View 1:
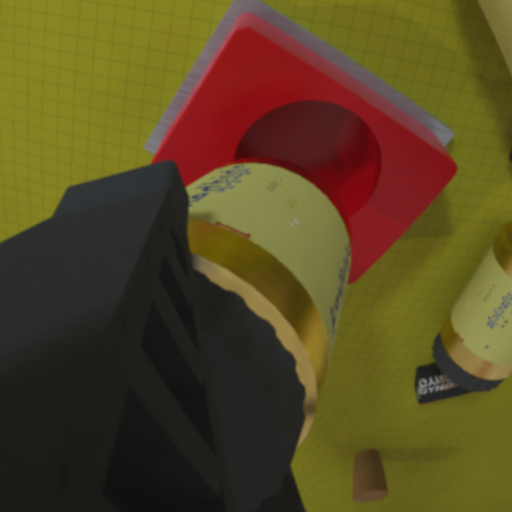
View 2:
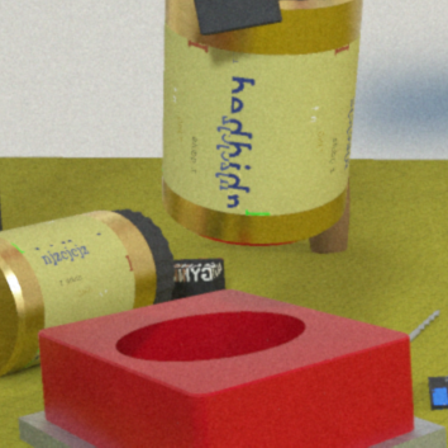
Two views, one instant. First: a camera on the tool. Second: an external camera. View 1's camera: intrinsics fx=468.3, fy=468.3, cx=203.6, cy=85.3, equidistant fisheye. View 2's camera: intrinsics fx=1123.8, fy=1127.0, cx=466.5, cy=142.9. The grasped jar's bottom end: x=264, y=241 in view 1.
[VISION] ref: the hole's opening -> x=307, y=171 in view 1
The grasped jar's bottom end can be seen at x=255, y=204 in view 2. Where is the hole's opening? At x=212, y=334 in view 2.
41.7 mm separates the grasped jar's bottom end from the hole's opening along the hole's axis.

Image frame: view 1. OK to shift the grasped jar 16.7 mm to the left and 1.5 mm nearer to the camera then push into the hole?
Not yet. That move goes the wrong way. Swing the grasped jar's back end 12.2° to the right and 16.6° further from the camera, pivoting on its leading end. Move the grasped jar 16.7 mm to the right and 1.5 mm nearer to the camera. Then guide it straight in.

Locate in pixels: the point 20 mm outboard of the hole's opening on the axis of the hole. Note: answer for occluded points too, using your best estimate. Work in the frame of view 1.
x=311, y=198

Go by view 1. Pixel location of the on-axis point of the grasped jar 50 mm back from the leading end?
x=209, y=318

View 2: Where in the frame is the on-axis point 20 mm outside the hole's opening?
x=208, y=273

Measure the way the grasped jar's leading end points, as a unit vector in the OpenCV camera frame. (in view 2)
[-0.12, 0.91, 0.40]

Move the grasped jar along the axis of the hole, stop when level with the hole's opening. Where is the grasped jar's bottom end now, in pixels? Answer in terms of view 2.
x=263, y=333

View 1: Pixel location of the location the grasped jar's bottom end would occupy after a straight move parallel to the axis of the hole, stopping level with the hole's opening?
x=266, y=177

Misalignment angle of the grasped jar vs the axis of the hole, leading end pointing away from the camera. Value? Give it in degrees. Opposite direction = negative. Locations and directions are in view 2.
+19.8

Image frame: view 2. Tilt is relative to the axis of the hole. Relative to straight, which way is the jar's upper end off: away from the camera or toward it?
Its upper end is off toward the camera.
